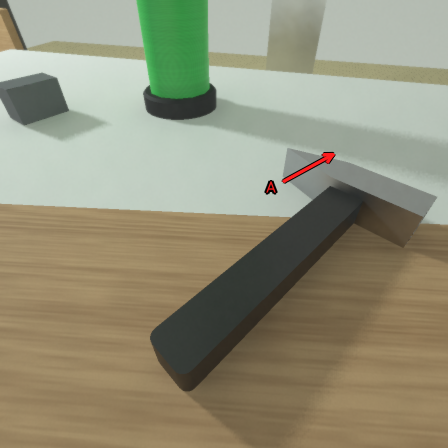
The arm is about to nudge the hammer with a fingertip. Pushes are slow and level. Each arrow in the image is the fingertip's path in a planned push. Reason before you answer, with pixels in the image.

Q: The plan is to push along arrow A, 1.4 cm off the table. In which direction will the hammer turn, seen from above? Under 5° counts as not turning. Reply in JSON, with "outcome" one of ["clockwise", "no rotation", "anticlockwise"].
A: Center of mass: [351, 199]
Path: [284, 181] to [332, 154]
Looking along the push, its line passes 4.4 cm left of the center of mass.
Pushing on the left turns it clockwise.
Answer: {"outcome": "clockwise"}
